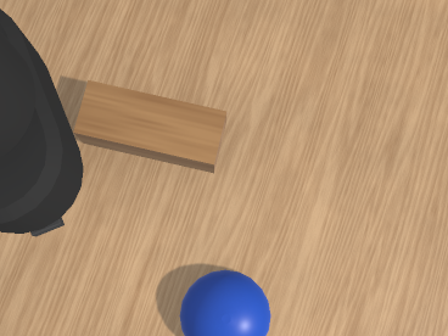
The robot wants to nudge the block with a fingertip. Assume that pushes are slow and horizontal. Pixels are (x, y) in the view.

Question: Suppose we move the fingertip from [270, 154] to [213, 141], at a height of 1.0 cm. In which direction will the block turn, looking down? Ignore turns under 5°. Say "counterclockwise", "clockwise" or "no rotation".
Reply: no rotation
